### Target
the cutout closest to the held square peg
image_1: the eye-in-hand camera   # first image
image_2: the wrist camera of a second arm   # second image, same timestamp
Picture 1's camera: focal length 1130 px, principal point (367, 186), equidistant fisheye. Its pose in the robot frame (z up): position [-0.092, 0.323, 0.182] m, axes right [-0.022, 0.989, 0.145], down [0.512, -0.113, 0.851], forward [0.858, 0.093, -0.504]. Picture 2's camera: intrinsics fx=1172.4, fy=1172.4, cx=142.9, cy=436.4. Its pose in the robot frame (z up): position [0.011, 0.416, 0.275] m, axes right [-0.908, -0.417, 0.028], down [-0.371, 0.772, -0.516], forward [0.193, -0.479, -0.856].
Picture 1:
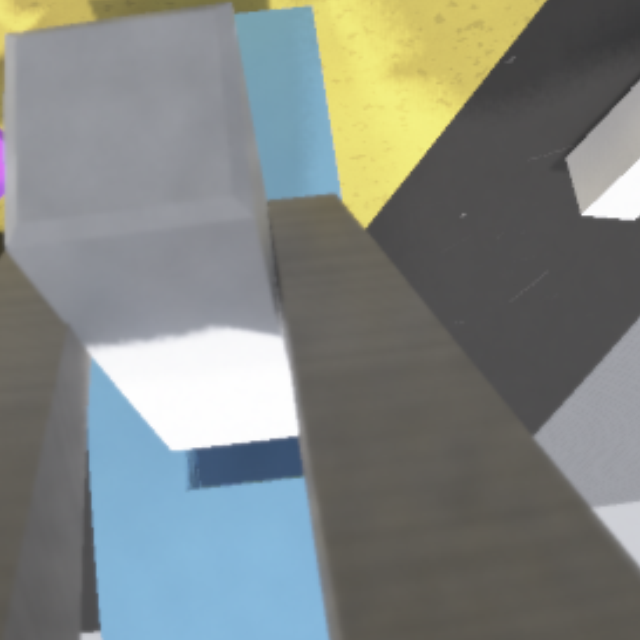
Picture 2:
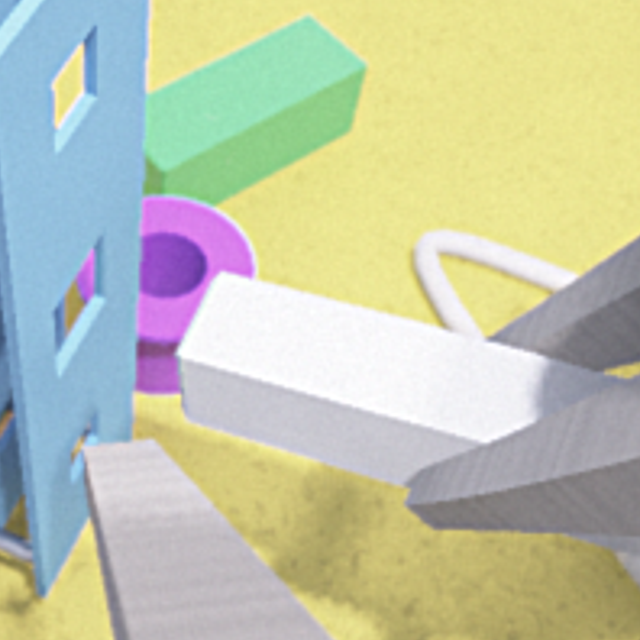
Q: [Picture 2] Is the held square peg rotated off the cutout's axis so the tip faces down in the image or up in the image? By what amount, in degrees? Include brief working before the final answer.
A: Tip at (196, 346)
30 mm back along its center line: (388, 400)
If it were straight, that would be at (382, 418)
The difference has a component of 19.1 px up in the image
At about 6.85 px/mm, that's 19.1 / 6.85 = 2.8 mm
Its back end leans asin(2.8 / 30) = 5° that way, so its tip points down in the image
Answer: down, 5 degrees
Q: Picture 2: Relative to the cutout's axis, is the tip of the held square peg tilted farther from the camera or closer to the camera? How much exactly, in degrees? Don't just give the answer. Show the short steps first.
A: If it were straight, the held square peg would be seen about 80° from end-on
It's seen about 75° from end-on
Its back end leans 80 - 75 = 5° closer to the camera, so its tip points farther from the camera
Answer: farther, 5 degrees
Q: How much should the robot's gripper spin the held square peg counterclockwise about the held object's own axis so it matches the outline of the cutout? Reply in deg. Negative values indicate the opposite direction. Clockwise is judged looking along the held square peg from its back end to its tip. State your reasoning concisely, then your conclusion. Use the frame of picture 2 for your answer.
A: Across its tip, its midline runs from (179, 381) to (213, 312)
Matched to the cutout, that would run from (179, 381) to (213, 312)
So it's rolled about 0°
Answer: 0
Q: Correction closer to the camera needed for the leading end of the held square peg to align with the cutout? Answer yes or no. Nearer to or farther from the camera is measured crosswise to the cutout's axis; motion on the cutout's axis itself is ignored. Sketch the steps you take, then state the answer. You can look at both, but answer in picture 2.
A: Picture 2: tip at (196, 346), cutout at (81, 304)
Picture 1: tip at (231, 381), cutout at (242, 424)
Let g be the gap along the axis, d the offset away from picture 2's camera, and s the offset downward in picture 2
s ≈ -0.4 mm
In picture 2 it looks 18.7 mm out along the axis: 0.96 g + 0.28 d = 18.7
In picture 1 it looks 5.7 mm out along the axis: 0.33 g + 0.84 d + 0.43 s = 5.7
Solving: g = 19.7 mm, d = -0.7 mm
Answer: no
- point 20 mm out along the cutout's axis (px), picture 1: (230, 374)
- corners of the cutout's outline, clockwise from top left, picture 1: (179, 377), (293, 364), (308, 473), (189, 487)
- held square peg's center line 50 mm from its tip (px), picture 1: (171, 241)
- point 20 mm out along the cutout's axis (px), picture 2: (198, 349)
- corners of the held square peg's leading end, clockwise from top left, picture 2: (212, 281), (215, 340), (181, 409), (176, 352)
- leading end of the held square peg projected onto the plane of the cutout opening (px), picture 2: (81, 301)
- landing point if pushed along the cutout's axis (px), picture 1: (243, 429)
